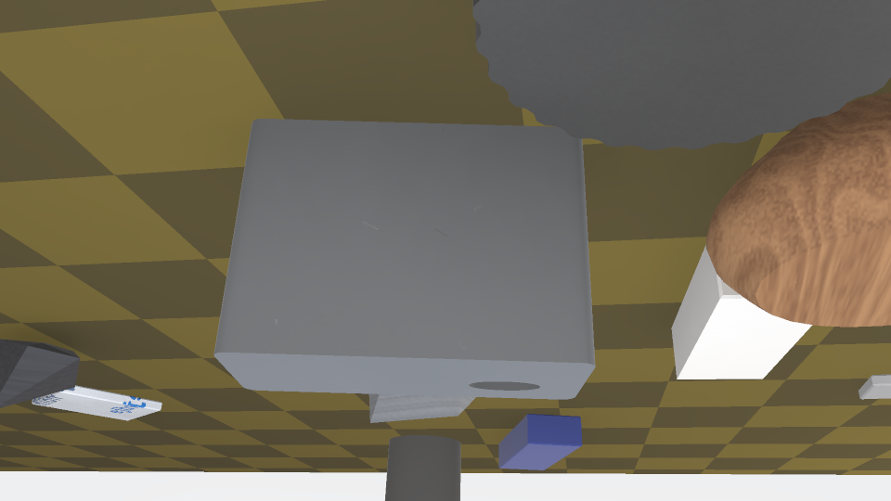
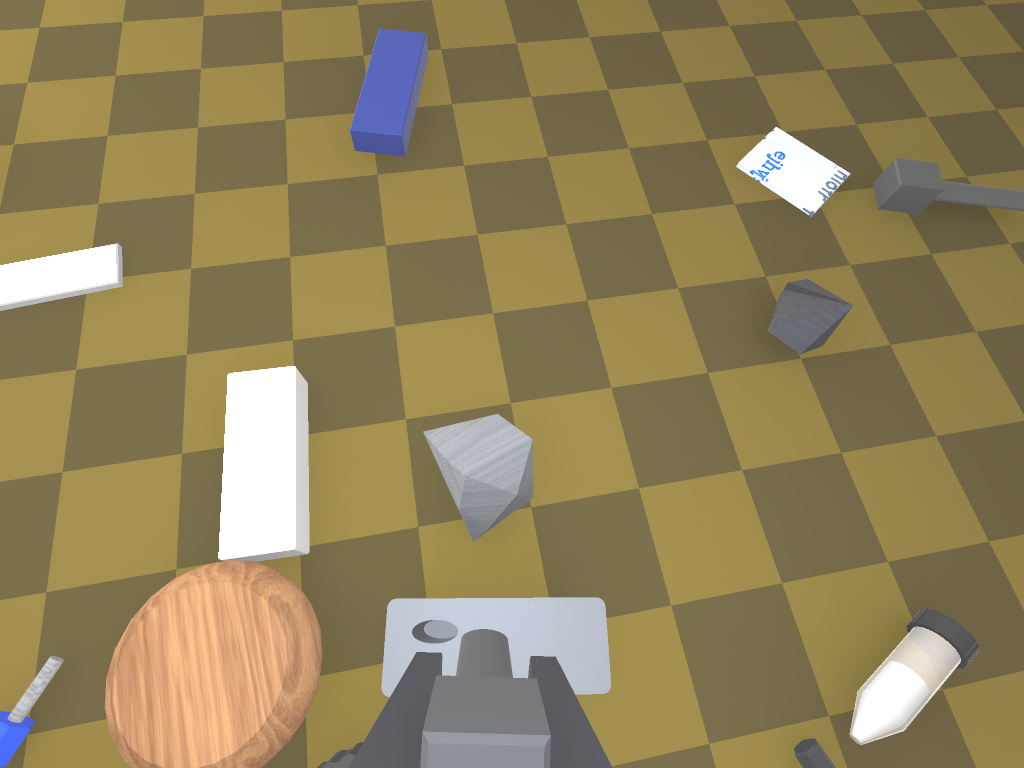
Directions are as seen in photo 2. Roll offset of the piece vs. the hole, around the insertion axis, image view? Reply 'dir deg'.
cw 2

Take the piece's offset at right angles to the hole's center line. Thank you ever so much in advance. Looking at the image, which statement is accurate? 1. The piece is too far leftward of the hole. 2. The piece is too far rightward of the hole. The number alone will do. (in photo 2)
2

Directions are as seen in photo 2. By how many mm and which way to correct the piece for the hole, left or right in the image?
15 mm left

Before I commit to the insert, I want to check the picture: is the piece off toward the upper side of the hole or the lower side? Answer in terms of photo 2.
It's off toward the lower side in the picture.

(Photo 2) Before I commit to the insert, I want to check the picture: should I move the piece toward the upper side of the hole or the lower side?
Move it toward the upper side in the picture.

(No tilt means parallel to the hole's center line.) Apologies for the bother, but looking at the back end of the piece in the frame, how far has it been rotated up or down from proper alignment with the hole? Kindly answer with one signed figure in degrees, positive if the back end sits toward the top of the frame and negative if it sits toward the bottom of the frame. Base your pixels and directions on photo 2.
-14°

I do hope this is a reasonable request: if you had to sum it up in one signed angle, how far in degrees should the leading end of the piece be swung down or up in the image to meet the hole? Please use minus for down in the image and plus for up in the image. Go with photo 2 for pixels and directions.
-14°

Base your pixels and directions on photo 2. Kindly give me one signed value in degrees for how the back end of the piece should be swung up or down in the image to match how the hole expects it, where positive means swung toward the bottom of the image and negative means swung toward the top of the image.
-14°
